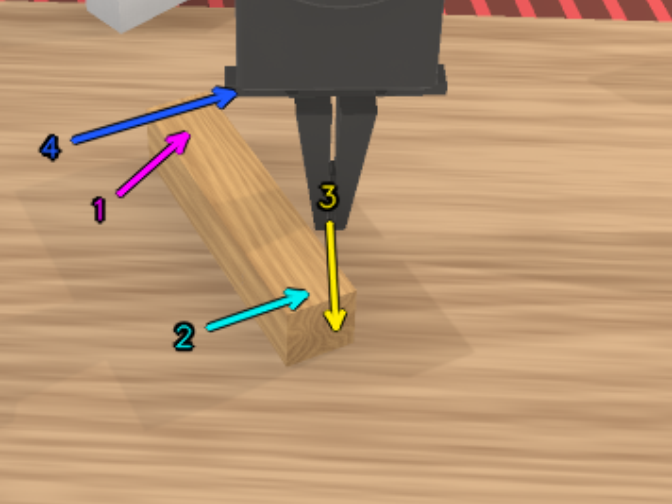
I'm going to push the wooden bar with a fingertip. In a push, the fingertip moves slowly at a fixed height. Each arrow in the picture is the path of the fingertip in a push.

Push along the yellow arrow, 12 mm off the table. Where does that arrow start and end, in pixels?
From (329, 223) to (336, 327)

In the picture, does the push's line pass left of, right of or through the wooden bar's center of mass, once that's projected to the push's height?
Right of it

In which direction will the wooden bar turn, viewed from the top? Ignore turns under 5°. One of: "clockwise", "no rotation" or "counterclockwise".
clockwise
